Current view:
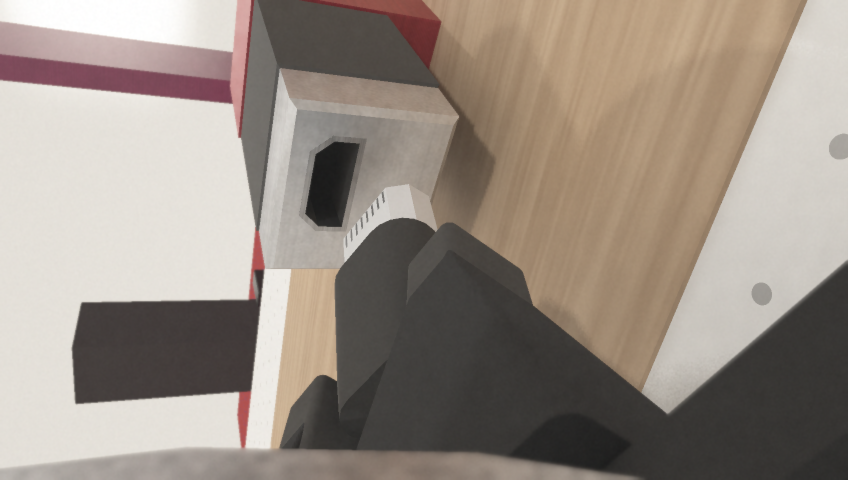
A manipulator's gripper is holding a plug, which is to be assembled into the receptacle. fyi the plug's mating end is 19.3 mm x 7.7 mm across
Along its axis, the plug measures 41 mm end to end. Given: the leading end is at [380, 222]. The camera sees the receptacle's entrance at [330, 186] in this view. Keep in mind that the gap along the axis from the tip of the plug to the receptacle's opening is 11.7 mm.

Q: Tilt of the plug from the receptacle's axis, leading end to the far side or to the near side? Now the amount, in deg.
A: far side, 5 deg

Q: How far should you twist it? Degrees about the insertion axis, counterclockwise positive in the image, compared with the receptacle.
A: +24

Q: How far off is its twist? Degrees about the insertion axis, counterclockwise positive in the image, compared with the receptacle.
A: -24

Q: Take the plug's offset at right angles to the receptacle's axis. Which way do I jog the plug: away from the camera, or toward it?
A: toward

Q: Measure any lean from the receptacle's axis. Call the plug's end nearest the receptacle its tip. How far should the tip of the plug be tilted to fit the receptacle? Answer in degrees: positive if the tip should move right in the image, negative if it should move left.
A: -9°
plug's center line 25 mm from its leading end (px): [393, 313]
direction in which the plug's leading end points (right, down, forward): [-0.13, -0.59, 0.80]
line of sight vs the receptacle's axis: 35 deg
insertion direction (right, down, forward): [-0.30, -0.61, 0.74]
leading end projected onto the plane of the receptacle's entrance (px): [366, 188]
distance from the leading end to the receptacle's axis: 7.4 mm
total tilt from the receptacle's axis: 10 deg
